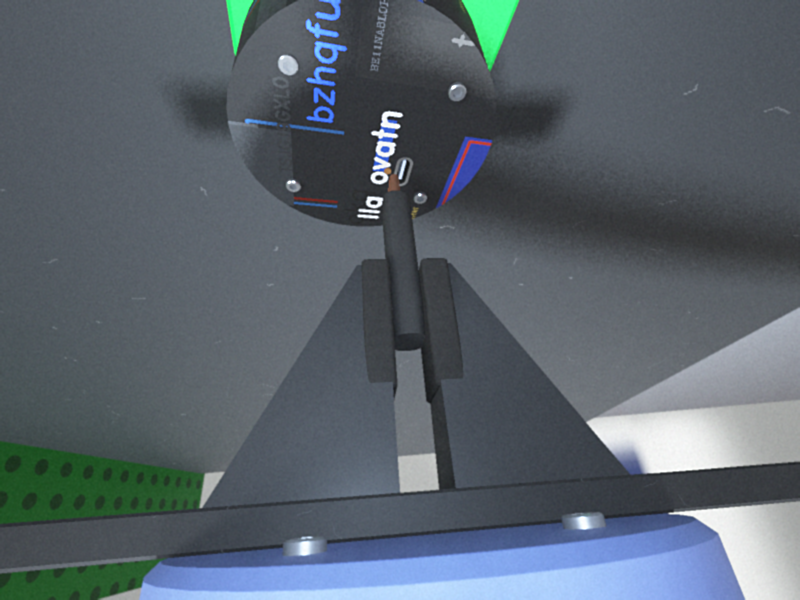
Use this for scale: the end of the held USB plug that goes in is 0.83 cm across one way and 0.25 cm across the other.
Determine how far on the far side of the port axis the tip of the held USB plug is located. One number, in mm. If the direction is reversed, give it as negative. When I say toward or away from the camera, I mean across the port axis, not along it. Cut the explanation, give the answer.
-0.4
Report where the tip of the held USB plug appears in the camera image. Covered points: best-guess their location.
(393, 185)
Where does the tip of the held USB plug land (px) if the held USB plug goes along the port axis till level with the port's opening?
(392, 172)
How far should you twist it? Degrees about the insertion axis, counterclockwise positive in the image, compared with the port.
-8
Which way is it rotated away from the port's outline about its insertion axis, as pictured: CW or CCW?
CCW
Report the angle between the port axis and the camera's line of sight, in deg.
43°
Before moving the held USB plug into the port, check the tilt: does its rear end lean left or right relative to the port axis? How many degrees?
0°
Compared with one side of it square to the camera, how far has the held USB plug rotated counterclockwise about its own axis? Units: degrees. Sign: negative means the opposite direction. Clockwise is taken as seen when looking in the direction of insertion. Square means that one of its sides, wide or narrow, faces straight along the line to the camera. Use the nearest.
-8
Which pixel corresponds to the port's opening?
(402, 172)
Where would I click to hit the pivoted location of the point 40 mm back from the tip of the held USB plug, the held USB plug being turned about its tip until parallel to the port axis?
(405, 316)
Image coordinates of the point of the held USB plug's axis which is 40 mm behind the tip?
(406, 316)
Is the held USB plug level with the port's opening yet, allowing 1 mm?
No
